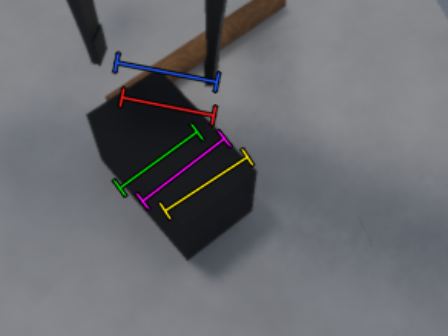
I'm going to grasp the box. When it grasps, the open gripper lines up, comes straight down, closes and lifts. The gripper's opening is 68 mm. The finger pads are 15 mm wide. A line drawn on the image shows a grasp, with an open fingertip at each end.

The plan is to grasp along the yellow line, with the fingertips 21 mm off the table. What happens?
A finger hits the box on the way in.
